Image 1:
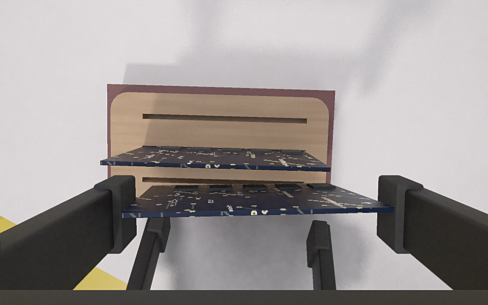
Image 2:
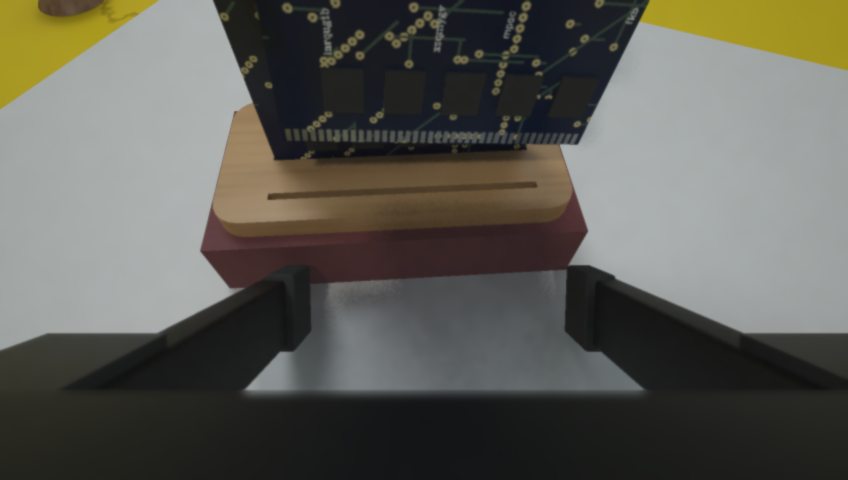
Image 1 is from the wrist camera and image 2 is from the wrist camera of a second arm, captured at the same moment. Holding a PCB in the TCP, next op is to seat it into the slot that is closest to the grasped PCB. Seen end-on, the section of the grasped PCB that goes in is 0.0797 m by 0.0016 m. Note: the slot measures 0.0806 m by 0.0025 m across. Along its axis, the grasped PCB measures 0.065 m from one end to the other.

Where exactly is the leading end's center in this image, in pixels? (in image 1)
(241, 185)
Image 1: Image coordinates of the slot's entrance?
(223, 181)
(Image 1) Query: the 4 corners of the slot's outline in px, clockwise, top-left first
(144, 177), (302, 181), (302, 186), (144, 182)
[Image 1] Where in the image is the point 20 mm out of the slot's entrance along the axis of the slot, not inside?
(220, 189)
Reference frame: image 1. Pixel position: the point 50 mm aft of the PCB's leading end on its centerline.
(256, 204)
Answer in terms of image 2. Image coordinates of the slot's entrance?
(404, 190)
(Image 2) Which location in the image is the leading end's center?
(437, 141)
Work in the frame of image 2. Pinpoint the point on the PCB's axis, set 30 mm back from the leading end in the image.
(455, 31)
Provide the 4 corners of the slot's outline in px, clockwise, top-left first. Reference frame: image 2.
(271, 193), (532, 181), (534, 187), (270, 200)
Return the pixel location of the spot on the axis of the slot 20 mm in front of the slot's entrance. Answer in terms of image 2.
(402, 141)
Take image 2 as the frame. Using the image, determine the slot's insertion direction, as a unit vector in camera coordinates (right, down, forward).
[-0.01, 0.54, 0.84]
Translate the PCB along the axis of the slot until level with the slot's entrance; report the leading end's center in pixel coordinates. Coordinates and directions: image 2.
(434, 185)
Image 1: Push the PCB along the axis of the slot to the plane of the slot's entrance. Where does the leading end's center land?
(242, 179)
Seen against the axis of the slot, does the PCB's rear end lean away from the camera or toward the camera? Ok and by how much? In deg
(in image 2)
Away, 4°
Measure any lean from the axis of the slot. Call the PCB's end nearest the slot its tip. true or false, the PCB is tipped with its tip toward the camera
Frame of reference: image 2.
true
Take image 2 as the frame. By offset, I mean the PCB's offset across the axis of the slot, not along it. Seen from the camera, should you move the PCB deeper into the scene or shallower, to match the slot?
Shallower
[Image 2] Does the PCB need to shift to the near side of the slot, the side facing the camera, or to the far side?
near
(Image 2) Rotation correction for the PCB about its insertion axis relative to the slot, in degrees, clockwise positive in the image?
+2
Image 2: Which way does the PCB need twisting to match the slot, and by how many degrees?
Clockwise, 2°
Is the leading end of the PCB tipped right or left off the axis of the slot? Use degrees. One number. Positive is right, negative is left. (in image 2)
-5
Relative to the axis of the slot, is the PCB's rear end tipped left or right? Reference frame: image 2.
Right
